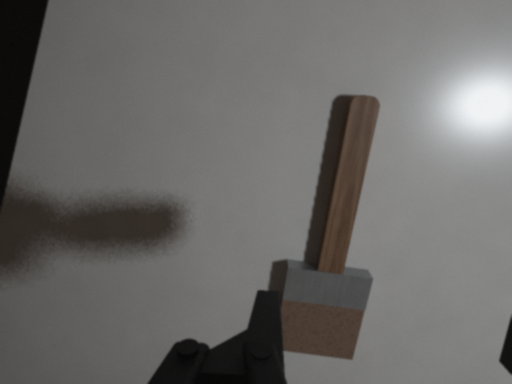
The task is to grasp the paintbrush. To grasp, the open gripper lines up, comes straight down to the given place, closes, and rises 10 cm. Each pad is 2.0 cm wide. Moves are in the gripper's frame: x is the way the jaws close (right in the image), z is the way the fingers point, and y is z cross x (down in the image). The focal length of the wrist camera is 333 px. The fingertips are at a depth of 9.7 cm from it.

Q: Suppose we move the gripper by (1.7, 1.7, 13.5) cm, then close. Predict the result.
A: It's held firmly, and lifts cleanly.

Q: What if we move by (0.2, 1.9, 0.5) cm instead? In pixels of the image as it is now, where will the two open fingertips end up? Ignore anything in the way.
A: (282, 363) and (489, 374)
